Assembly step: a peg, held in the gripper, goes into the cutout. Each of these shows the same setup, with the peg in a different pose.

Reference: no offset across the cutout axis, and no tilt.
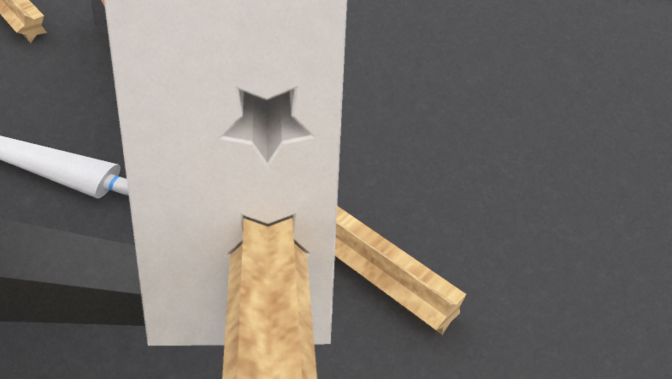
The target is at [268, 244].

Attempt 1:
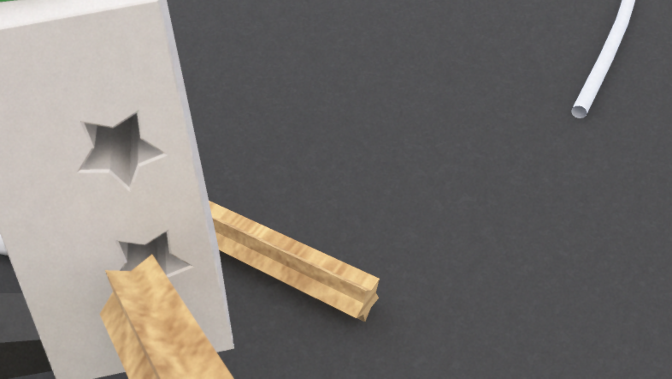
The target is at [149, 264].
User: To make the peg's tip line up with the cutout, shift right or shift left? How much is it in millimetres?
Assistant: Right, 2.8 mm
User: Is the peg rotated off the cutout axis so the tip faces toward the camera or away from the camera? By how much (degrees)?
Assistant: Away, 7°
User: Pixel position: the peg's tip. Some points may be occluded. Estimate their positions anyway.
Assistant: [135, 290]
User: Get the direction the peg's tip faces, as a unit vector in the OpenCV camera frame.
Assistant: [-0.43, -0.33, 0.84]

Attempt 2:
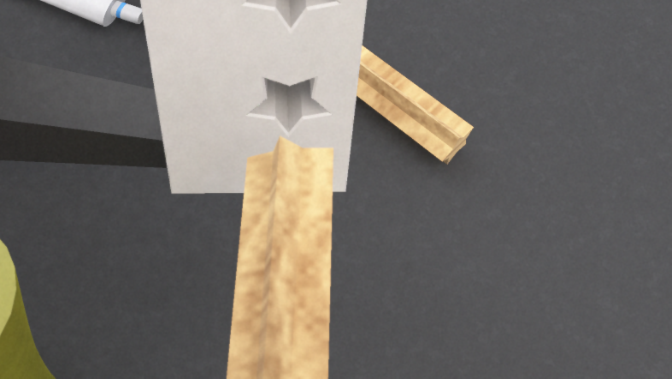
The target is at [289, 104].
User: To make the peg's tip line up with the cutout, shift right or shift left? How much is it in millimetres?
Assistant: Left, 0.4 mm
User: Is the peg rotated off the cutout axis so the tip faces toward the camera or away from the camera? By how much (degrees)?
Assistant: Toward, 12°
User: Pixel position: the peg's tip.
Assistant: [293, 160]
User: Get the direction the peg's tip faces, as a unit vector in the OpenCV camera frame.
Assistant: [0.07, -0.85, 0.52]

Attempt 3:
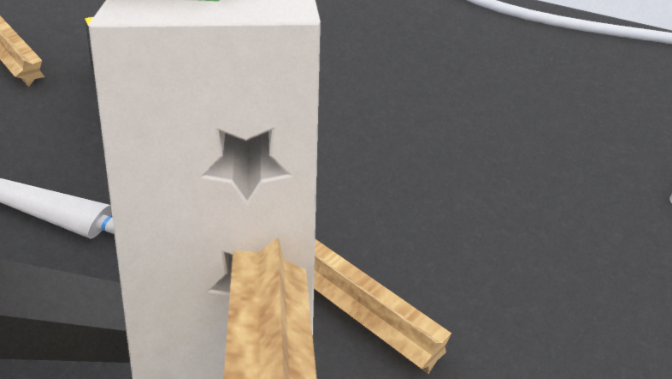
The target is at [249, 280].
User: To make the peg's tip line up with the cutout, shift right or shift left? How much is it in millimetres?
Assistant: Left, 3.2 mm
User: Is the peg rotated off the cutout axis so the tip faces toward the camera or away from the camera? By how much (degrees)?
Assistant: Away, 4°
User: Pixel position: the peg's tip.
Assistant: [266, 270]
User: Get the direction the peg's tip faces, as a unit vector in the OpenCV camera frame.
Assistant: [0.00, -0.39, 0.92]

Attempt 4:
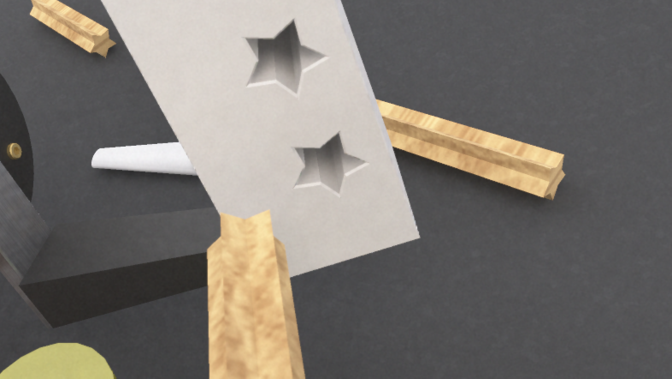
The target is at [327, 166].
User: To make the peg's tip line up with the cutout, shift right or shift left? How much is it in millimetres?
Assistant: Right, 16.8 mm
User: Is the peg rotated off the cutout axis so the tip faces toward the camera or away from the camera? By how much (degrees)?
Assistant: Away, 1°
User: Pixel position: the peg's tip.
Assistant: [245, 237]
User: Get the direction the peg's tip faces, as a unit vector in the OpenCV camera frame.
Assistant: [-0.08, -0.54, 0.84]

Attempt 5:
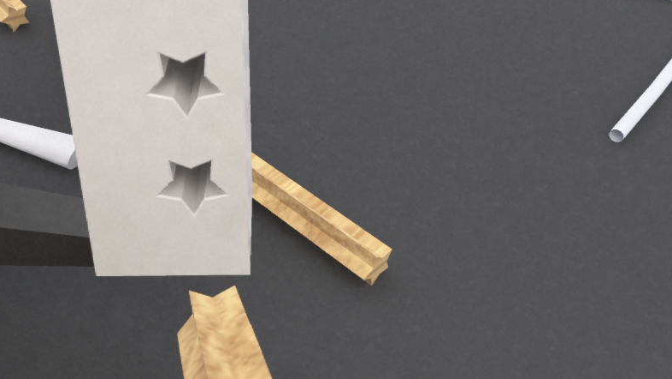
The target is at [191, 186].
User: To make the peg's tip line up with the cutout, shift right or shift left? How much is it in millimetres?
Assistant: Left, 7.7 mm
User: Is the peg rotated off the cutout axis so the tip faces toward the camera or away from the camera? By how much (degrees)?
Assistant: Away, 20°
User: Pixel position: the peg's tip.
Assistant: [213, 317]
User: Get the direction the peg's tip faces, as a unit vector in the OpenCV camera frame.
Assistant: [-0.18, -0.19, 0.97]

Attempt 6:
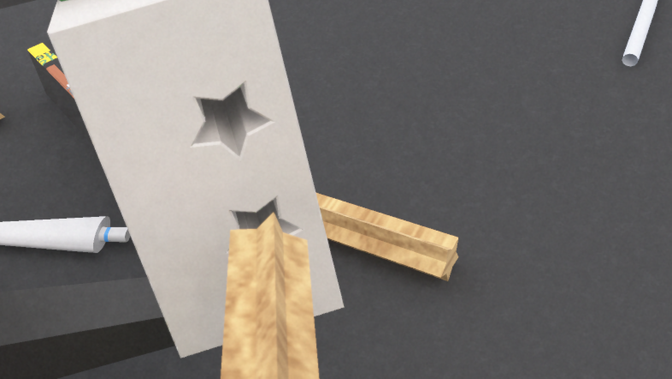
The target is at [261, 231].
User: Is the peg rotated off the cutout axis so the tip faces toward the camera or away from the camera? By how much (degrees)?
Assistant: Toward, 1°
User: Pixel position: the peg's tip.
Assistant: [266, 244]
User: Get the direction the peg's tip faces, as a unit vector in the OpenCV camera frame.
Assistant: [0.00, -0.50, 0.86]
